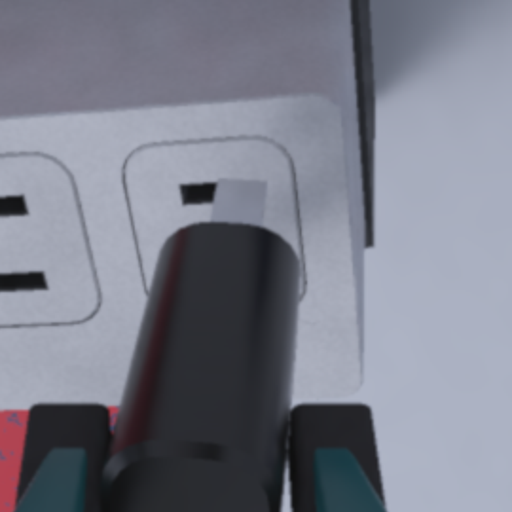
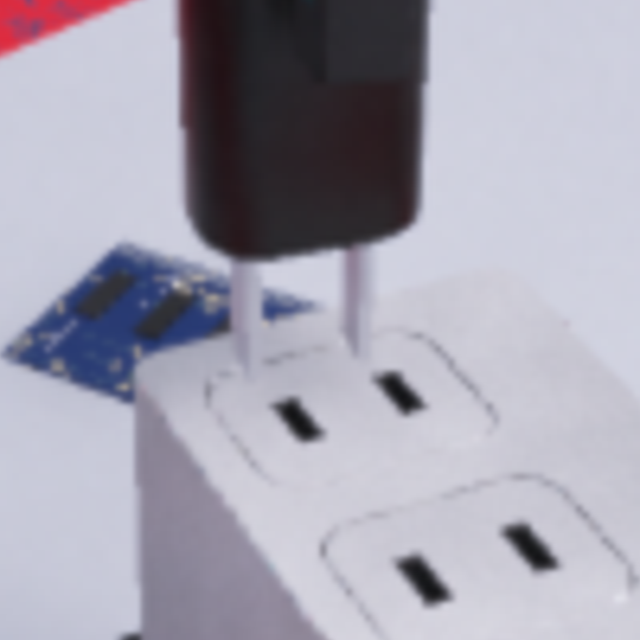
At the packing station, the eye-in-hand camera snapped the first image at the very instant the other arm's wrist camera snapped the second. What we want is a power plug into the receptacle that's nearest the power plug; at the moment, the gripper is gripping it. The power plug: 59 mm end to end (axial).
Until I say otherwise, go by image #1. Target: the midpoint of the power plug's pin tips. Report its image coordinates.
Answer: [241, 225]
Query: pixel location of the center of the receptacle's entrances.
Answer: [216, 232]
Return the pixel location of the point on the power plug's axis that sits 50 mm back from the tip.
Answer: [199, 483]
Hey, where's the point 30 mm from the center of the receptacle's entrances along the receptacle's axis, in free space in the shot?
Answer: [191, 368]
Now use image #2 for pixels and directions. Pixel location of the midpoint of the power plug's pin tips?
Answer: [301, 358]
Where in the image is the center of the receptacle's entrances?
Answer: [349, 406]
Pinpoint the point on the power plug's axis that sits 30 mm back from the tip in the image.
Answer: [302, 118]
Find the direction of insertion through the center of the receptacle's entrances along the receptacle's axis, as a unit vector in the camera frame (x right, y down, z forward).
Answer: [-0.02, 0.72, 0.70]
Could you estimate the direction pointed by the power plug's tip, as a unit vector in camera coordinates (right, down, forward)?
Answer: [-0.01, 0.71, 0.70]
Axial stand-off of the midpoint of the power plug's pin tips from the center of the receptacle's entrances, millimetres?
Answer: 5 mm
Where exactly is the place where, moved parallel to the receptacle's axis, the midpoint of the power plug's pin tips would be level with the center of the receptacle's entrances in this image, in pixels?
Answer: [300, 393]
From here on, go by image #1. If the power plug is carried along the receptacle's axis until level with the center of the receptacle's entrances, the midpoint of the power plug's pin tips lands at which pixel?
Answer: [244, 206]
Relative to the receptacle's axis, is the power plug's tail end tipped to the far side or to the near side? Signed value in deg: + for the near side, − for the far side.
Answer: 1
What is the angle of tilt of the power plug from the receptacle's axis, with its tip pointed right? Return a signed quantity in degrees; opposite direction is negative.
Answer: 0
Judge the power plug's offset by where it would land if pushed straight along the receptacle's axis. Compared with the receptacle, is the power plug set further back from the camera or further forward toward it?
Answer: Further forward
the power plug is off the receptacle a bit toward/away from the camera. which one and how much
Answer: toward, 5 mm
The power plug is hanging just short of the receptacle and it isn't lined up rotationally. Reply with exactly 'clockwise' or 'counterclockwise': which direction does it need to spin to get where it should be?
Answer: counterclockwise
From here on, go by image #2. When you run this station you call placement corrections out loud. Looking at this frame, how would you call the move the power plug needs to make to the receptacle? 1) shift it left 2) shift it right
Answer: 2
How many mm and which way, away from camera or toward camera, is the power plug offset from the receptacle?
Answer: 2 mm away from the camera.
